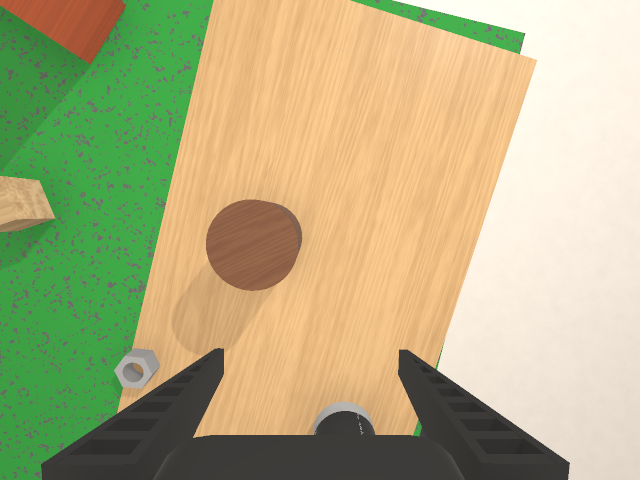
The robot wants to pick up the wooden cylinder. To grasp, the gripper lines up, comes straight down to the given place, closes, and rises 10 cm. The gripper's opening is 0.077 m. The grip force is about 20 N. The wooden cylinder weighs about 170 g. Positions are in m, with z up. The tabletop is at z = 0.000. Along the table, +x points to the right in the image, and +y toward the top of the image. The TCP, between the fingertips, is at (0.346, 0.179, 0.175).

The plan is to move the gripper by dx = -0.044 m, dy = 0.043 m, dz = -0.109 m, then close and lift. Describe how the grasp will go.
It's held firmly, and lifts cleanly.
